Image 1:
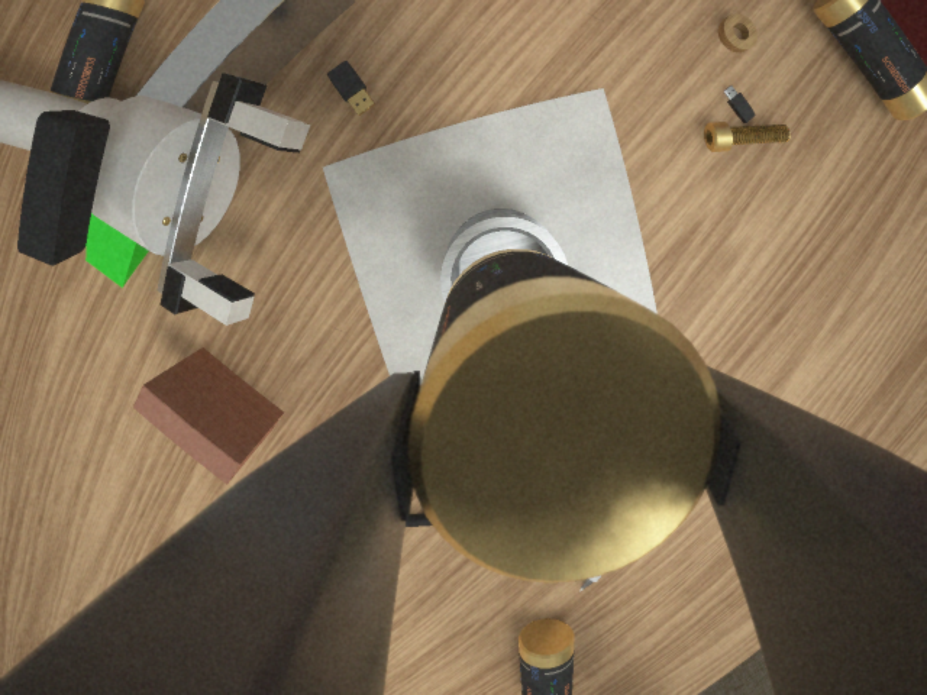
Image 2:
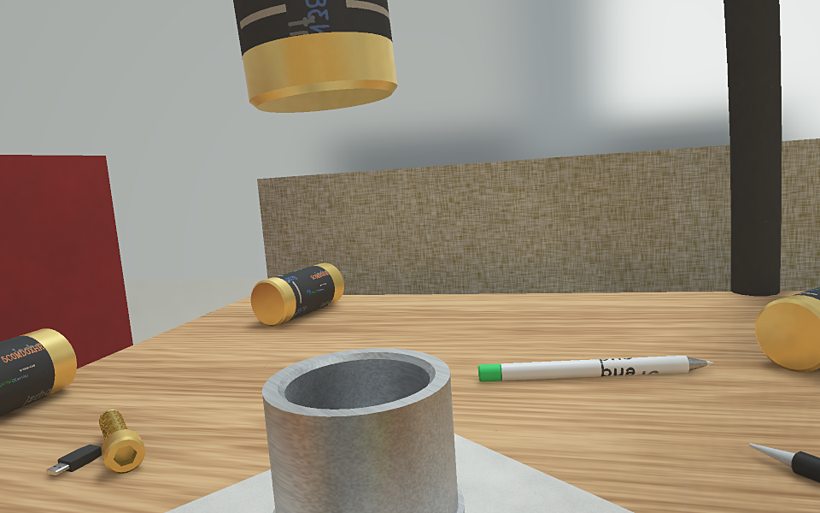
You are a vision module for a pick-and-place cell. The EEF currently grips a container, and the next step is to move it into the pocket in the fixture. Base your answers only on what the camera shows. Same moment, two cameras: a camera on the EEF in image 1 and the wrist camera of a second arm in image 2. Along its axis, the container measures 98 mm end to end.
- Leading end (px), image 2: [325, 101]
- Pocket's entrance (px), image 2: [357, 377]

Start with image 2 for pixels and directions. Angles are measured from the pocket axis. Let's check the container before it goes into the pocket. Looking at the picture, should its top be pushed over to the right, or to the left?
Right

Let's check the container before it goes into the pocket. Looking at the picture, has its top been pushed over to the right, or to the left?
Left
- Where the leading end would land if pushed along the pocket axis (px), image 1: [505, 276]
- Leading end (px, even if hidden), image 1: [515, 321]

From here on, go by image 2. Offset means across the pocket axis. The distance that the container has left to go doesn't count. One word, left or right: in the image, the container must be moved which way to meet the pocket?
right

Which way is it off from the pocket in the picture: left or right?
Left
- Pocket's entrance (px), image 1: [505, 281]
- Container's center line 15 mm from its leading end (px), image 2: [318, 51]
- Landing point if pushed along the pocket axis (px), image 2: [349, 378]

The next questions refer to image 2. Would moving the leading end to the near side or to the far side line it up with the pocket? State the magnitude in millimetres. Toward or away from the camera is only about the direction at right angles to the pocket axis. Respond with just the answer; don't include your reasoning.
1 mm to the far side
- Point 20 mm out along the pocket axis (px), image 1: [506, 289]

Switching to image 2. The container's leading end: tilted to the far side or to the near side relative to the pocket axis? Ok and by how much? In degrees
0.9 degrees to the near side

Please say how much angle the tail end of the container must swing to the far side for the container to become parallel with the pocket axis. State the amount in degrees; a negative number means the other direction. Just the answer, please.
-0.9
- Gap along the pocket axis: 89 mm
